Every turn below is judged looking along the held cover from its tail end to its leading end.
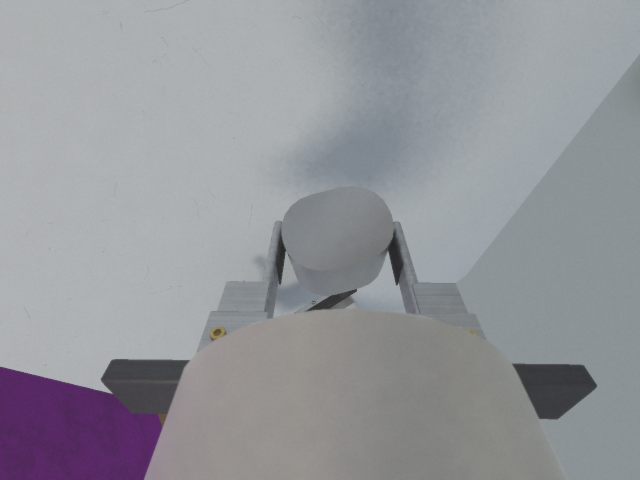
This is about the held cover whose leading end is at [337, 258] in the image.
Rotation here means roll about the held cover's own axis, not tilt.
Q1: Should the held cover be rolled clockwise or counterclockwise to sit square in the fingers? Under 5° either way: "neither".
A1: Clockwise

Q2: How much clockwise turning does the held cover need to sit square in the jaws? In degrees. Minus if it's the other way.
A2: +15.1
